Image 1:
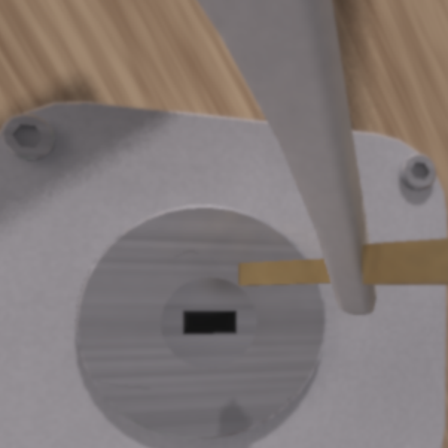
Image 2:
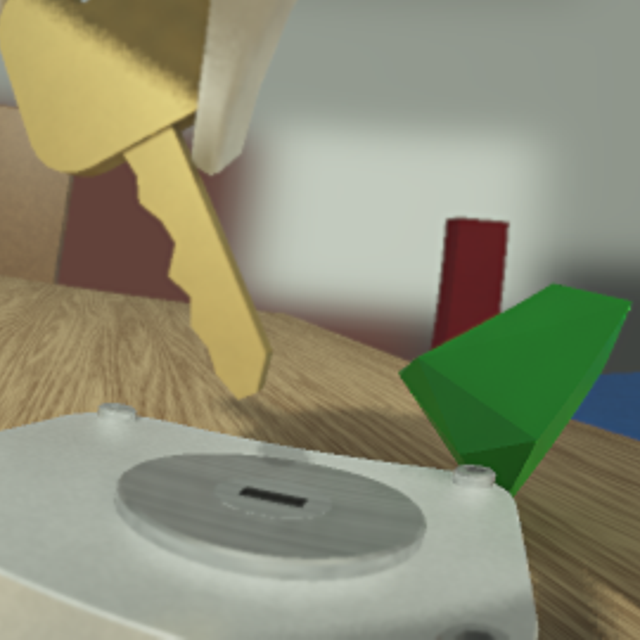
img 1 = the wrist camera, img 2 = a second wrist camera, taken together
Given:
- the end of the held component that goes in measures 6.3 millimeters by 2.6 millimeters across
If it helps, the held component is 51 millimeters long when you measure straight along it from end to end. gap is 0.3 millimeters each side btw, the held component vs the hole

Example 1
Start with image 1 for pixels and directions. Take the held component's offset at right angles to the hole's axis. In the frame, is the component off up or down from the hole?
up
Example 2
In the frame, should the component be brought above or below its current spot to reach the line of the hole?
Below
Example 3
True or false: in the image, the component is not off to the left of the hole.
True
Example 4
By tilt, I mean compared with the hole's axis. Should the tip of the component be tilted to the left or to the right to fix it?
The tip should be tilted to the right.
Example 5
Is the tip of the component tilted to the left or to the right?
The tip is tilted to the left.
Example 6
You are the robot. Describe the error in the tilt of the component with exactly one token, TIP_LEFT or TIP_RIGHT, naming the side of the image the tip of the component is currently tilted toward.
TIP_LEFT
